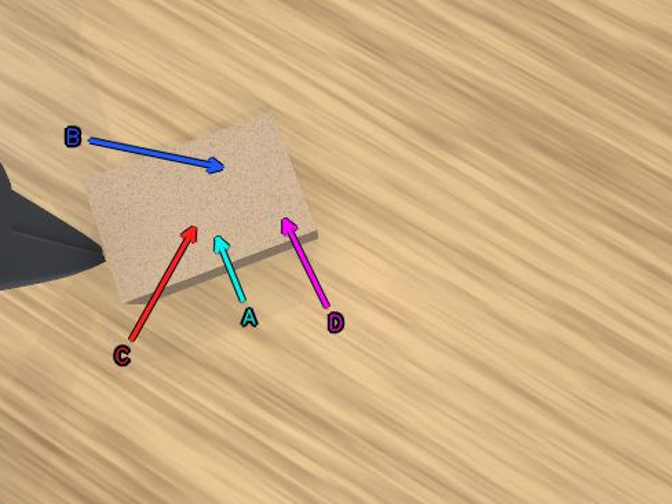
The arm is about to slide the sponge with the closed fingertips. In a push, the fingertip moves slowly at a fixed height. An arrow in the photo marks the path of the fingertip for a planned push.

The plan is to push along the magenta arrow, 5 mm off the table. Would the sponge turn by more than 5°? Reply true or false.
true
